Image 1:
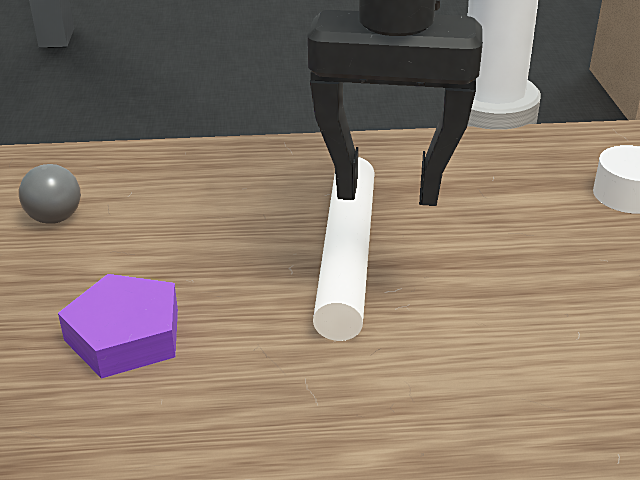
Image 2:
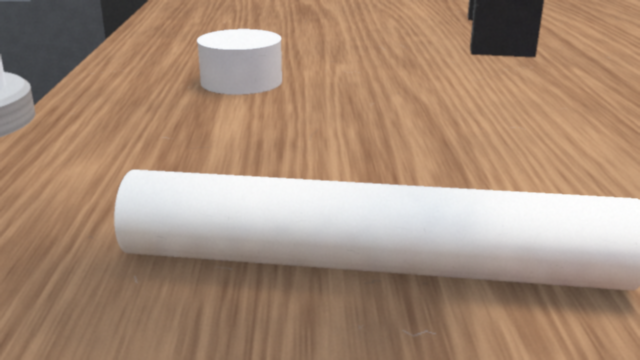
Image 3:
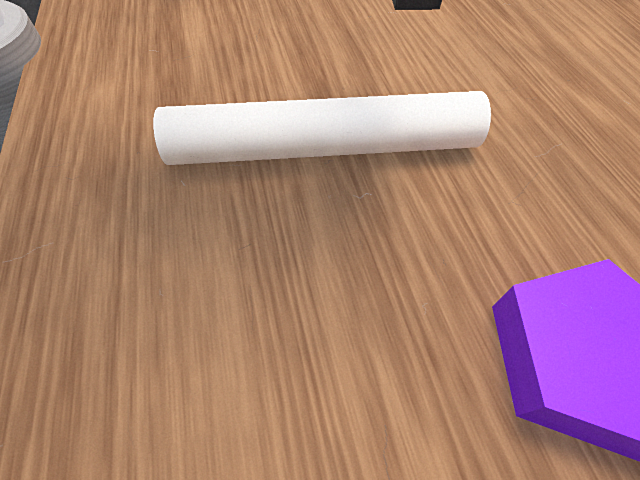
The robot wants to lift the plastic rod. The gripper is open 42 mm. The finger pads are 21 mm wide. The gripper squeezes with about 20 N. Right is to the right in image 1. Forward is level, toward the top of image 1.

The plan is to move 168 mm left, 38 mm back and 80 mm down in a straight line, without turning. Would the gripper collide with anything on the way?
Yes.
